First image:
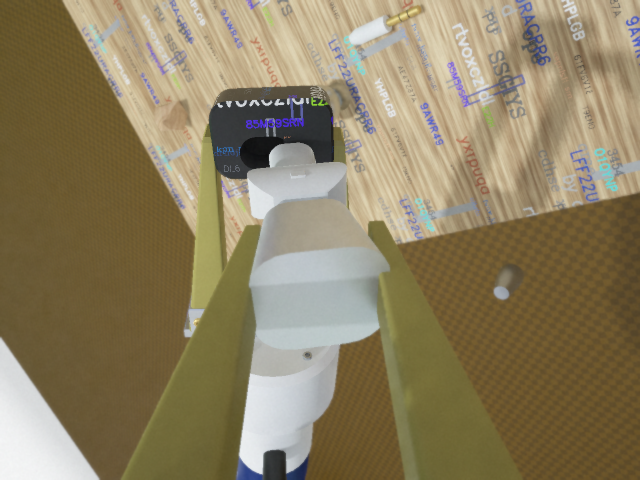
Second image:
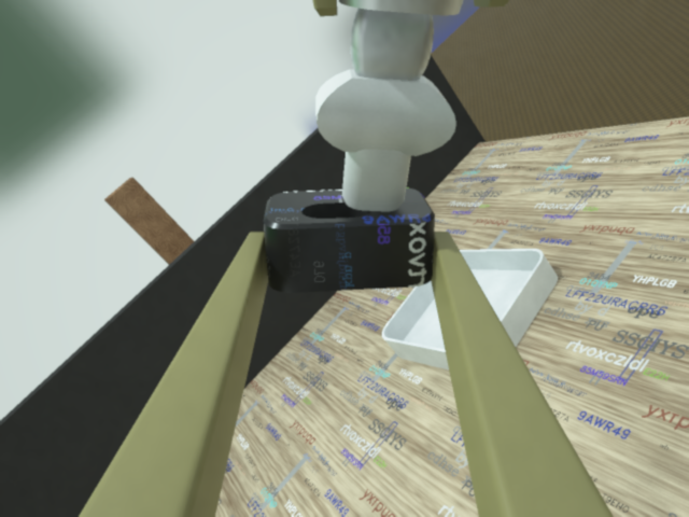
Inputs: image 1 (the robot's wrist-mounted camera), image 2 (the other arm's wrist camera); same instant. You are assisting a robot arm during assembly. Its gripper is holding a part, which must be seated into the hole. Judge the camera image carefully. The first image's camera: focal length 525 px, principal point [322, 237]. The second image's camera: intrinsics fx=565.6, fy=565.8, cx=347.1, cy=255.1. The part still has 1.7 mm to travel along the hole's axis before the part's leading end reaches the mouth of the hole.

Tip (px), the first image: [290, 154]
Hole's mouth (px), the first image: [265, 153]
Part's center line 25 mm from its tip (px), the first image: [298, 190]
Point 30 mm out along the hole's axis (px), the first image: [261, 186]
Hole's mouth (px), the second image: [336, 210]
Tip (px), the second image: [372, 202]
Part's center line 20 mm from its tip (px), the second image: [381, 131]
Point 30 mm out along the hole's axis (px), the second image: [333, 96]
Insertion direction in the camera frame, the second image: [0.02, 0.92, 0.40]
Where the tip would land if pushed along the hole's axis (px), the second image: [372, 209]
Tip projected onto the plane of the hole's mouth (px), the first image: [290, 152]

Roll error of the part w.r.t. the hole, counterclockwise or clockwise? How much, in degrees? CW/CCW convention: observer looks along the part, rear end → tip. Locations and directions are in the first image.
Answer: 0°

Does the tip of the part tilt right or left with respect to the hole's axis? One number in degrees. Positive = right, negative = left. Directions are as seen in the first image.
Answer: -6

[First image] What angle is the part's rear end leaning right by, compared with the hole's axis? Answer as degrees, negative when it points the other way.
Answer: +6

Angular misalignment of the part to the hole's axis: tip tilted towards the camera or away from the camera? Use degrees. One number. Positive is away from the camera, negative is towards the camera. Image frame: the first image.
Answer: -8

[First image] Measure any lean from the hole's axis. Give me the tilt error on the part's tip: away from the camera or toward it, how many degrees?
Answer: Toward the camera, 8°

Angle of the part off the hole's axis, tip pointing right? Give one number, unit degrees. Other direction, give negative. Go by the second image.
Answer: -6

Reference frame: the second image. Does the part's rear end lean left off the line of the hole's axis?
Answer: No
